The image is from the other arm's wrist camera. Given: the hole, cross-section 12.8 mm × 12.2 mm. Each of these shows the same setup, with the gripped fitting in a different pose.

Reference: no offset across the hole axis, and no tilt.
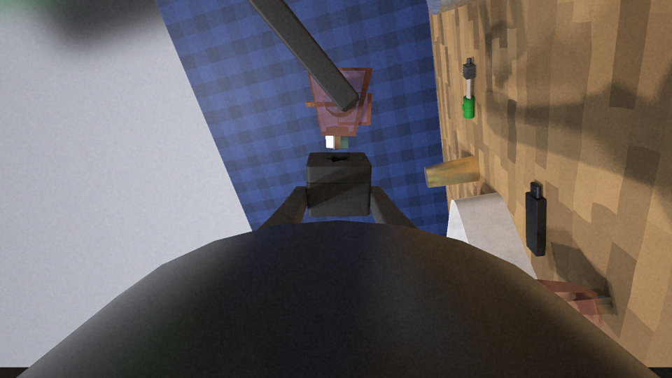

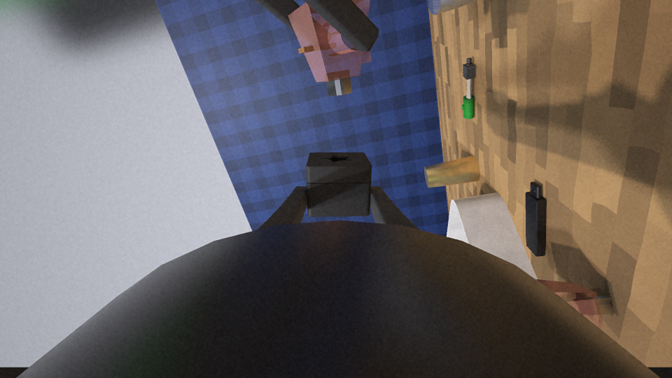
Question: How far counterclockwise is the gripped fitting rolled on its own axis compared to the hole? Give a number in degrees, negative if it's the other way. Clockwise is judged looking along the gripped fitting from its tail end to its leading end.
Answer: 24

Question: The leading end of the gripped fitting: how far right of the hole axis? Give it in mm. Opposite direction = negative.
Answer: 0.7

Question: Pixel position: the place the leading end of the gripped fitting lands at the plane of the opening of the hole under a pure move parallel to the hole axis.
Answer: (339, 157)

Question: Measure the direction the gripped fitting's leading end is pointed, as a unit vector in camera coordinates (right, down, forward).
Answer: [0.15, 0.91, 0.39]

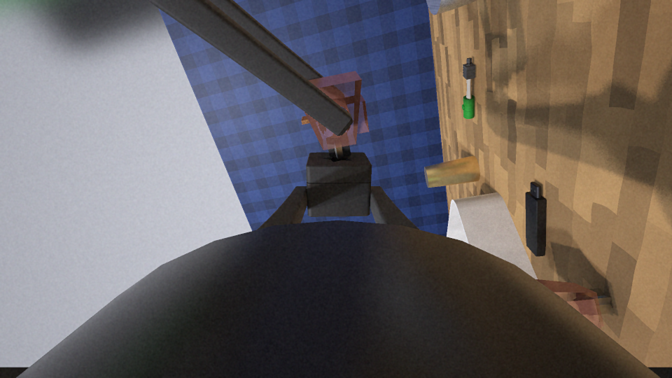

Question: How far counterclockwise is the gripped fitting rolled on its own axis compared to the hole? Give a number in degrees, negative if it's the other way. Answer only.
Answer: 0

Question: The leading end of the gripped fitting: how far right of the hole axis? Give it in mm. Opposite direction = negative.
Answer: 1.5

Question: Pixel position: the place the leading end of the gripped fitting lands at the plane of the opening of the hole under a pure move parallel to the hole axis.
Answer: (341, 157)

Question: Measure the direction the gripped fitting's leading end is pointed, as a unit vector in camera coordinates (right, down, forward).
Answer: [0.17, 0.85, 0.50]

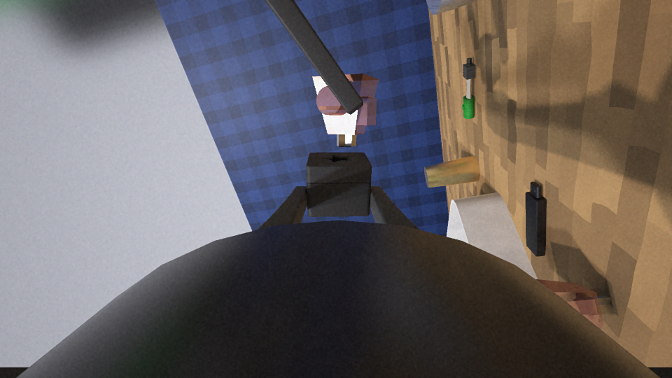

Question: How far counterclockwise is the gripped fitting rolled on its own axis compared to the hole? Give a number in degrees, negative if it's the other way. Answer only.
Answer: -28

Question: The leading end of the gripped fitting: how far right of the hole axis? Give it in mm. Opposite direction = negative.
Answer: 4.0

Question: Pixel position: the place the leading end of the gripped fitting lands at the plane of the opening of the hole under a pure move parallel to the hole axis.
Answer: (346, 150)

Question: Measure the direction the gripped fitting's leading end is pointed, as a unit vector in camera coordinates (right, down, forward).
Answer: [-0.01, 0.97, 0.24]

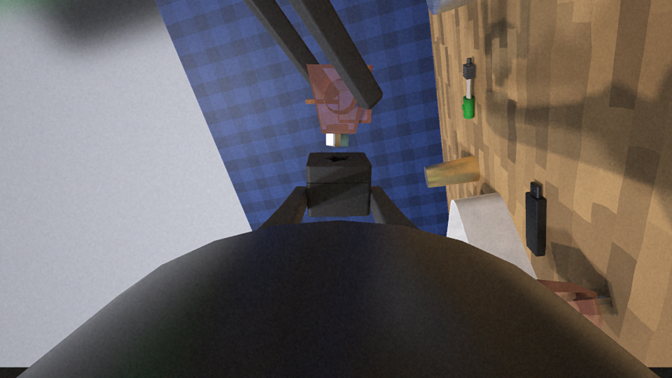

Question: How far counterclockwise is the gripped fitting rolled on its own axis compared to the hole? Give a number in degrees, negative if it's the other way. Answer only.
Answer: 0

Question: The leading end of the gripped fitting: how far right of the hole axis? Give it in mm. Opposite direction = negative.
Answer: 0.0

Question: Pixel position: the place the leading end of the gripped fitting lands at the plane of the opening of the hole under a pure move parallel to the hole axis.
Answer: (338, 158)

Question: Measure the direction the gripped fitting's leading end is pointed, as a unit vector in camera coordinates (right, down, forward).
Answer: [-0.01, 0.94, 0.34]

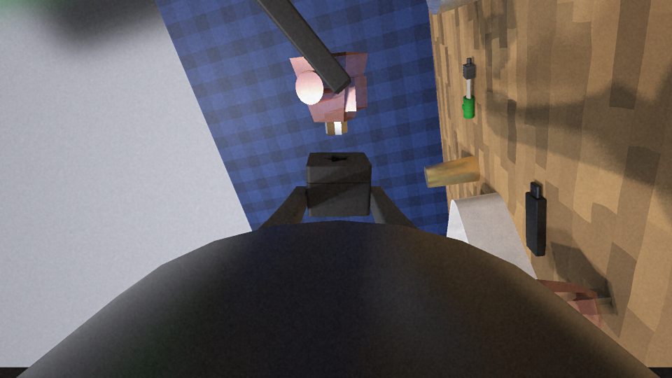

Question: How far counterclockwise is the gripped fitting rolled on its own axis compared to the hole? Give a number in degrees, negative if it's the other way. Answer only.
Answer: -28

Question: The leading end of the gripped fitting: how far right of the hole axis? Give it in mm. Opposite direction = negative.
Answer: -0.9

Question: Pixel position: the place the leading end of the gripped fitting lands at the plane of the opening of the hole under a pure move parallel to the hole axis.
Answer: (336, 155)

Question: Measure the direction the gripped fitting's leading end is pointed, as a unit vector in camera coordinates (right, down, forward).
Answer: [0.08, 0.92, 0.37]

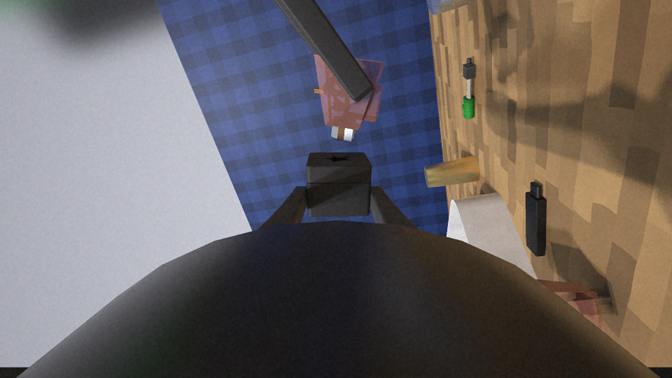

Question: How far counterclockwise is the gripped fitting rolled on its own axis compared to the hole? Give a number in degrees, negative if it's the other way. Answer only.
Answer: -14

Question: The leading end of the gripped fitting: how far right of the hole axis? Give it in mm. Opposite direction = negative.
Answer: 2.2

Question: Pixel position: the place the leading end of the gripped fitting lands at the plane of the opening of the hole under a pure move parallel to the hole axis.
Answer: (342, 158)

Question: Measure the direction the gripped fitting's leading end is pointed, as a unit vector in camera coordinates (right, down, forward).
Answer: [-0.11, 0.89, 0.43]

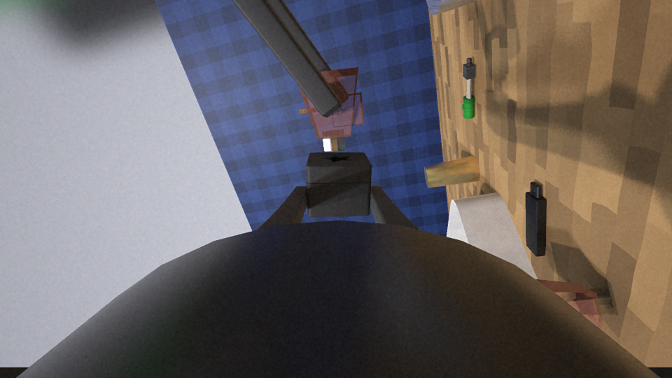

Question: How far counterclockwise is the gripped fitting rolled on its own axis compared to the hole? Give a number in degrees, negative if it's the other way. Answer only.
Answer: -3

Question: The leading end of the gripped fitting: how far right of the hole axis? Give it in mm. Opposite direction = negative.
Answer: -0.9

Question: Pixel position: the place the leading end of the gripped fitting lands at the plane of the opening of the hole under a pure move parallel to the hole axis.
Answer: (336, 157)

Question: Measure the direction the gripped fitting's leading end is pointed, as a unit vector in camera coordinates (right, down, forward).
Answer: [0.11, 0.96, 0.25]
